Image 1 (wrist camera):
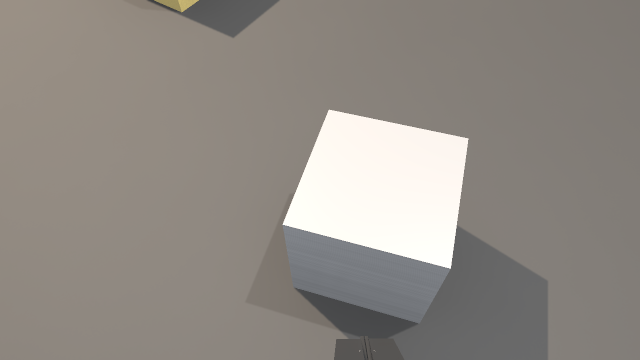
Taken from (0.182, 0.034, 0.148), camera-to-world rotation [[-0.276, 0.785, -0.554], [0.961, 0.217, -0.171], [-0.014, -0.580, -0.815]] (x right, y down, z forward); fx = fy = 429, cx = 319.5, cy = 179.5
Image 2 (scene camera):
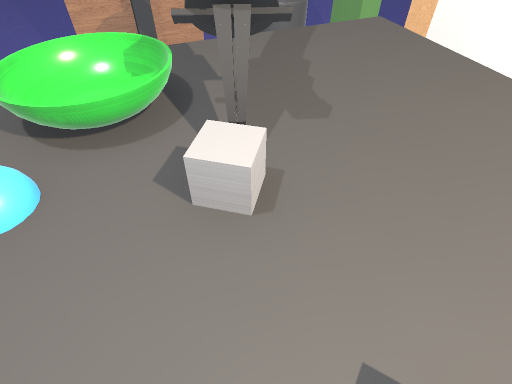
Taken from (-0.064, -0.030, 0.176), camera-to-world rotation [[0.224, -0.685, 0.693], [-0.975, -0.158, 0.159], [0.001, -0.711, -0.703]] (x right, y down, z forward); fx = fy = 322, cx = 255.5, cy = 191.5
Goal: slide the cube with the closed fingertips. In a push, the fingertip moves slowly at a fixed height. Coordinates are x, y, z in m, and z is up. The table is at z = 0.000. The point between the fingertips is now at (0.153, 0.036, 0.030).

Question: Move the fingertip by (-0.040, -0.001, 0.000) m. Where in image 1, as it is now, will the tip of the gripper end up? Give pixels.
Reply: (388, 223)

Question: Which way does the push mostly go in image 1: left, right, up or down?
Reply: up

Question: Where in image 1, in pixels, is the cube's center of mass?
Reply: (374, 218)

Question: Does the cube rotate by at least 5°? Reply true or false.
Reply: true
